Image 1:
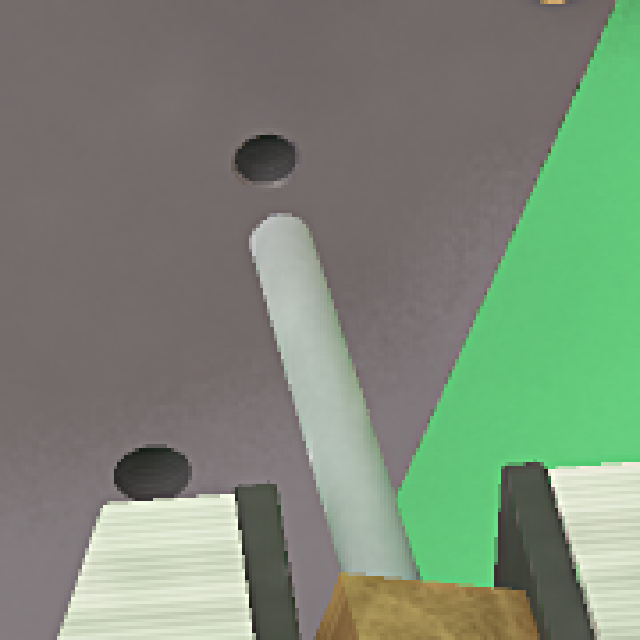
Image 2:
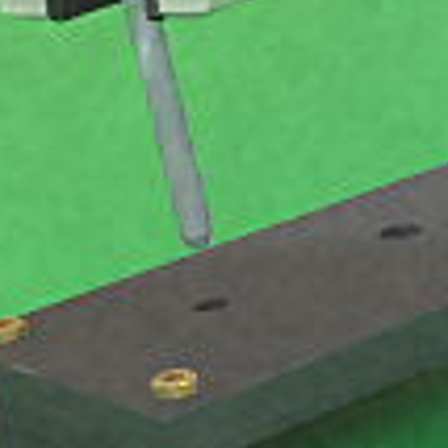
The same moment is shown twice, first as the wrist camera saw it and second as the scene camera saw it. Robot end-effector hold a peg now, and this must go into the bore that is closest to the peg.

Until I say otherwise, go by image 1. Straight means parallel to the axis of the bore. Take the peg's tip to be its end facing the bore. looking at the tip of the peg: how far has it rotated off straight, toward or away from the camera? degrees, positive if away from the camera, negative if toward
+3°
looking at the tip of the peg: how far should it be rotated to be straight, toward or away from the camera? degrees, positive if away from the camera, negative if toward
-3°
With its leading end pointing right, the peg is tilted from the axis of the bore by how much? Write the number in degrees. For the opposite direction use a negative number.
-4
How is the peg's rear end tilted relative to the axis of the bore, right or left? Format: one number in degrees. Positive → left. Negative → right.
-4
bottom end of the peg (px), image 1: [273, 218]
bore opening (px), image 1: [266, 162]
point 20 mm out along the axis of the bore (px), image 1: [303, 366]
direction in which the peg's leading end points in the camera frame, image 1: [-0.13, -0.46, 0.88]
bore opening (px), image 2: [210, 303]
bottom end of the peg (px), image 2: [201, 252]
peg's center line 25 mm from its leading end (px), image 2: [151, 51]
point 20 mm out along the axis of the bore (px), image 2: [185, 141]
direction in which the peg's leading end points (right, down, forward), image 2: [0.23, 0.96, 0.14]
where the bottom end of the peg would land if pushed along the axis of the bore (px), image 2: [209, 305]
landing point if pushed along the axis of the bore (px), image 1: [262, 156]
